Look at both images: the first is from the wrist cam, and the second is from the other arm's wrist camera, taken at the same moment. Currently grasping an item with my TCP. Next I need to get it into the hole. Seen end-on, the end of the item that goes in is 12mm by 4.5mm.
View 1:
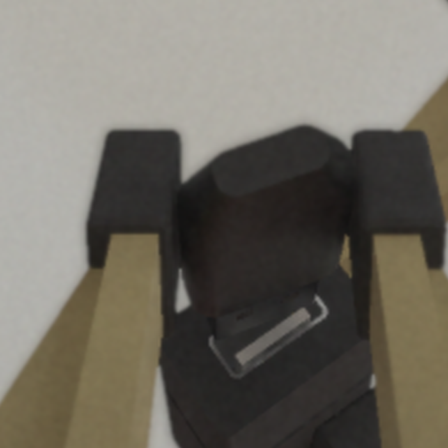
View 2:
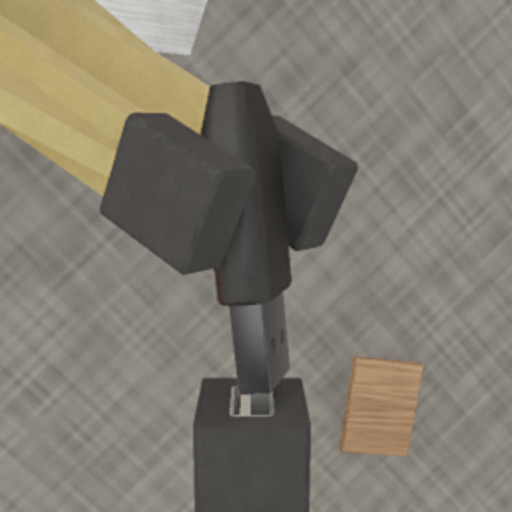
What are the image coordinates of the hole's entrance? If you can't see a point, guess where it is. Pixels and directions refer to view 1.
(268, 326)
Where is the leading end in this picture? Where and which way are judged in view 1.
(258, 303)
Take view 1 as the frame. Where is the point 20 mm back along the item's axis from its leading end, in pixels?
(264, 238)
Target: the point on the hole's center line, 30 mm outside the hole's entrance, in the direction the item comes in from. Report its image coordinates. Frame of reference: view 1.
(269, 196)
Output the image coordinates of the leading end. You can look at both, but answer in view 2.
(265, 381)
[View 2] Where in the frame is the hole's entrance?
(252, 400)
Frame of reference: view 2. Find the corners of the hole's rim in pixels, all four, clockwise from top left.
(234, 387), (269, 387), (270, 415), (233, 415)
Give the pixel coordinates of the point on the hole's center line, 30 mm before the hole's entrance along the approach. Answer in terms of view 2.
(252, 175)
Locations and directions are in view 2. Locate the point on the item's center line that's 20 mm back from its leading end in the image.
(250, 234)
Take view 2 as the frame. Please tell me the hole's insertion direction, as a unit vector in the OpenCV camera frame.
[0.00, 0.96, 0.28]
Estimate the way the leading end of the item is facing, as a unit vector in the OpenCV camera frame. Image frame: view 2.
[0.10, 0.96, 0.25]
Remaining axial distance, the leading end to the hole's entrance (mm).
3 mm
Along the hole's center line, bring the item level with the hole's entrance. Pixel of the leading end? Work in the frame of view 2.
(265, 400)
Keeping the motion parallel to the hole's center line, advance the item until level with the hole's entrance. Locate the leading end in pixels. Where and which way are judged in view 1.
(258, 314)
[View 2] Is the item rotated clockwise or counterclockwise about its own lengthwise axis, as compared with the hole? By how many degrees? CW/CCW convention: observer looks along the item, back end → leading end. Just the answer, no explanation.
clockwise, 15°
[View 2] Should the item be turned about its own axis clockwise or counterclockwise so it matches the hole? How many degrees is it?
counterclockwise, 15°
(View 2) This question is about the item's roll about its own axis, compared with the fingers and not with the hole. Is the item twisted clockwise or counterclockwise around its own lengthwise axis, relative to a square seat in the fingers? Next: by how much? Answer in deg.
counterclockwise, 21°
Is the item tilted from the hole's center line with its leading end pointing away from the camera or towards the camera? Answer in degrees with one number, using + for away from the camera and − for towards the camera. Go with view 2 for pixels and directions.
-2
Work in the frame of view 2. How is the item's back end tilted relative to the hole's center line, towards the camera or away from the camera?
away
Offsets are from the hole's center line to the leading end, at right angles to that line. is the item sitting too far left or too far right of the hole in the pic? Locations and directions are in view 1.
too far left
